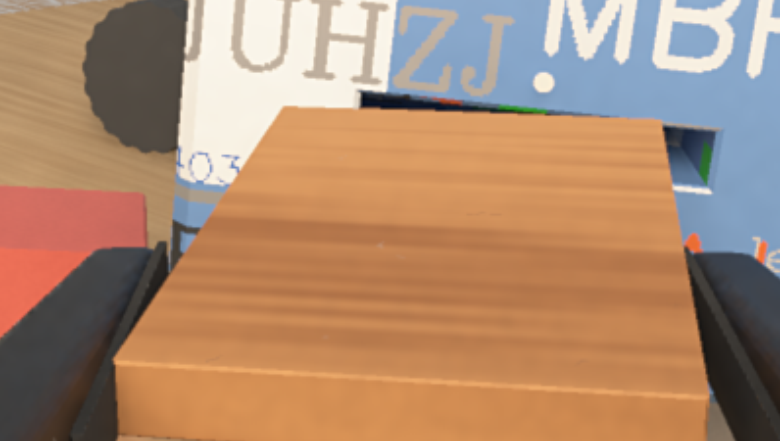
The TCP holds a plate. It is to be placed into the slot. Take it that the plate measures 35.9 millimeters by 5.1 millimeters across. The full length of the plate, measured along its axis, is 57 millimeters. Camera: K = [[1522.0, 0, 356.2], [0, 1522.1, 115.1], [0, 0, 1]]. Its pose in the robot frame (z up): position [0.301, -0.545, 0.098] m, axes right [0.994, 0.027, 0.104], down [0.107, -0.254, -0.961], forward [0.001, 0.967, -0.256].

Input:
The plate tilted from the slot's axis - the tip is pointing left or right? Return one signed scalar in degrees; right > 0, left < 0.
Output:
7
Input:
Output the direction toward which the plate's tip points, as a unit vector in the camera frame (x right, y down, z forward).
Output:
[0.14, -0.28, 0.95]
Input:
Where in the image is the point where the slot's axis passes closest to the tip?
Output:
[544, 170]
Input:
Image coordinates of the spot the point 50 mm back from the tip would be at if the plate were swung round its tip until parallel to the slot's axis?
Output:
[503, 347]
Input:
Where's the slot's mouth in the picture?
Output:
[535, 141]
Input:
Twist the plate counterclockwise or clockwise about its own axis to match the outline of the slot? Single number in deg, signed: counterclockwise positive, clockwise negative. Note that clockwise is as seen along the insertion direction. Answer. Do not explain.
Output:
-6
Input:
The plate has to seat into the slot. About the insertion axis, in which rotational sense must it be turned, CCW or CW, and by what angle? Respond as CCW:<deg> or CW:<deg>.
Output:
CW:6
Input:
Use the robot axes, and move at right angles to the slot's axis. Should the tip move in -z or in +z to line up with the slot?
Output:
-z
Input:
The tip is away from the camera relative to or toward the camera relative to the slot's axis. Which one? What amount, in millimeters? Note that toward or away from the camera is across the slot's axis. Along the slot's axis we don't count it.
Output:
toward, 5.0 mm
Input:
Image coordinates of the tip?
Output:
[468, 137]
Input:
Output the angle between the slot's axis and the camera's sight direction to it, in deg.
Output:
17 degrees
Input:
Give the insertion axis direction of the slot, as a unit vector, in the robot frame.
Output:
[0.00, 1.00, 0.00]
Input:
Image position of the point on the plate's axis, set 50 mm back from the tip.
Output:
[414, 367]
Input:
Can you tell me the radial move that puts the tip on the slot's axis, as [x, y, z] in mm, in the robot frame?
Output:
[7.6, 0.0, -2.5]
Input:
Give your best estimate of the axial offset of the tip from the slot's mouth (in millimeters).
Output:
10.1 mm
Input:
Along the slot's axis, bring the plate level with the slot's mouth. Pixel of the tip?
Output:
[464, 110]
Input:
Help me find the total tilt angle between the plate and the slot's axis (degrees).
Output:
7 degrees
